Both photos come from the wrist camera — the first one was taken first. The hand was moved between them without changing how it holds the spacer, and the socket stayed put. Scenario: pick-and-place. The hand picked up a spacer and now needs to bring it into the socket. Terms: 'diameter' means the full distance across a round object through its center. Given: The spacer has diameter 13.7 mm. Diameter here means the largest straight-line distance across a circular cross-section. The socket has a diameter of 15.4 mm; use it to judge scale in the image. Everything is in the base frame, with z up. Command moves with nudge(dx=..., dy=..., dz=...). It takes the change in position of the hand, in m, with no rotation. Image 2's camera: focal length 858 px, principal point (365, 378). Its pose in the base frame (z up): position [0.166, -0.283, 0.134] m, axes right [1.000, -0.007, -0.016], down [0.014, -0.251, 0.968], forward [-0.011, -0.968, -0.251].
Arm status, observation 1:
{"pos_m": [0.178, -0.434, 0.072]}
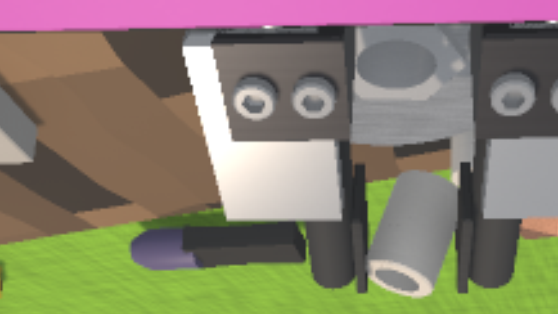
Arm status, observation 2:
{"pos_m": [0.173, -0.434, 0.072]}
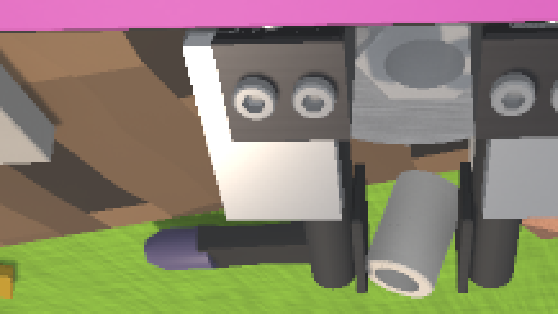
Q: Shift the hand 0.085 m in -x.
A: nudge(dx=-0.085, dy=0.000, dz=0.000)
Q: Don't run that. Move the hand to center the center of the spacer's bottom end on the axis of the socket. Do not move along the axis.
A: nudge(dx=-0.001, dy=0.005, dz=0.000)
